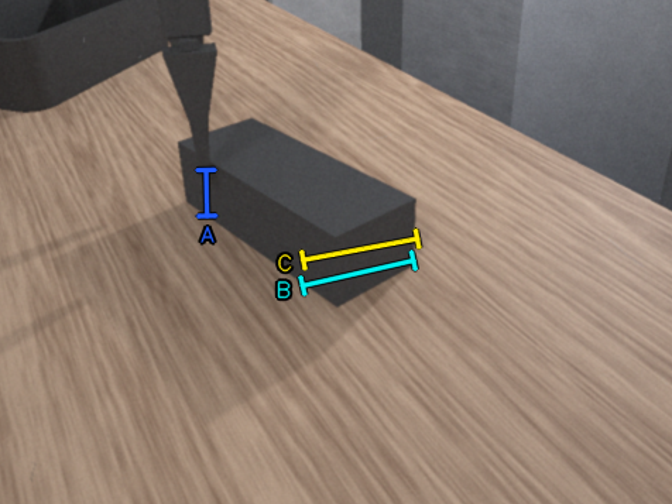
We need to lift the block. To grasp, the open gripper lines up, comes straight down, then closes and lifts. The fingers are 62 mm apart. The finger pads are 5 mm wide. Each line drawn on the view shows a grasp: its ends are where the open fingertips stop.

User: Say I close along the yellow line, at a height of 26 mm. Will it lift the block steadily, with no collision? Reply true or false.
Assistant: false
